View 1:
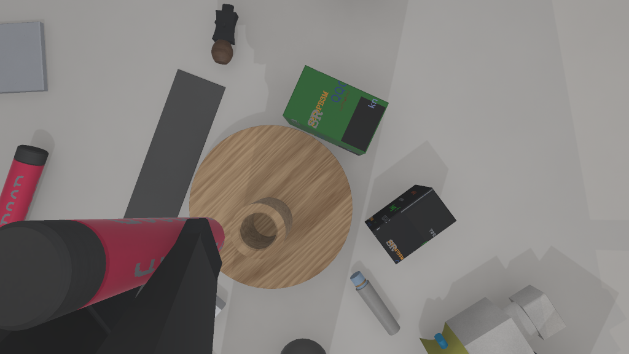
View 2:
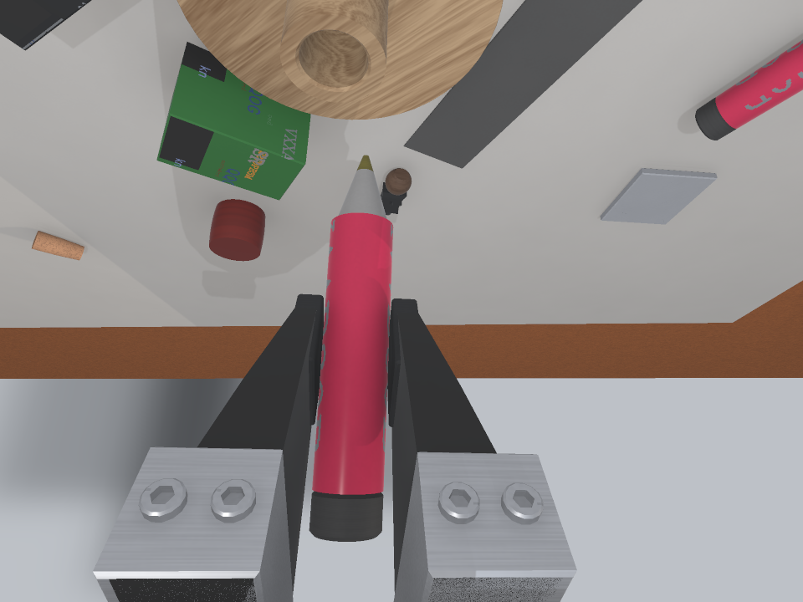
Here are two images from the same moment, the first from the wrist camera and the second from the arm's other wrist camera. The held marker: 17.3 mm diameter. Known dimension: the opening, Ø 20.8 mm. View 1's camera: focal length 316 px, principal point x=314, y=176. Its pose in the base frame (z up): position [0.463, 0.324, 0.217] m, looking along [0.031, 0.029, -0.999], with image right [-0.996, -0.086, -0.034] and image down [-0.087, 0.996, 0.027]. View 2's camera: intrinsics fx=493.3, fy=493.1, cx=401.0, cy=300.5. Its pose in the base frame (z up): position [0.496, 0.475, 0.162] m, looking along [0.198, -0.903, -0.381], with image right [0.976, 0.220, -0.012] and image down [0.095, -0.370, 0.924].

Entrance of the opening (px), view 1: x=257, y=231
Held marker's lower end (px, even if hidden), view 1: x=220, y=234
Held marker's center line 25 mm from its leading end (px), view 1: x=200, y=238
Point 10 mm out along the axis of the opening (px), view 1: x=253, y=235
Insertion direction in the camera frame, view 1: [0.03, -0.03, 1.00]
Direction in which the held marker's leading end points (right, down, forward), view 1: [0.03, 0.12, 0.99]
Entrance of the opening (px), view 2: x=333, y=63
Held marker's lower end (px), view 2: x=365, y=156
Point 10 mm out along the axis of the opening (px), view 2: x=331, y=88
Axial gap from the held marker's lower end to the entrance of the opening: 30.0 mm
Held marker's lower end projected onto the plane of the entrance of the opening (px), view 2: x=369, y=78
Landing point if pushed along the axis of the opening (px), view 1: x=238, y=223
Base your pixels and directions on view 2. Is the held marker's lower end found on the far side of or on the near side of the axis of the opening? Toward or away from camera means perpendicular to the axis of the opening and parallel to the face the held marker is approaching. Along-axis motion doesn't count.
Far side
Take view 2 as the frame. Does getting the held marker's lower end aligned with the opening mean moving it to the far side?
No
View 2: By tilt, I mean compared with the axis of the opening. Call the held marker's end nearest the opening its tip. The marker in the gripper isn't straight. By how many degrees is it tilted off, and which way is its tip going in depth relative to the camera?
8°, tip toward the camera
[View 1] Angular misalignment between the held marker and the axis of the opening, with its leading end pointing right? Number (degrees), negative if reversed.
0
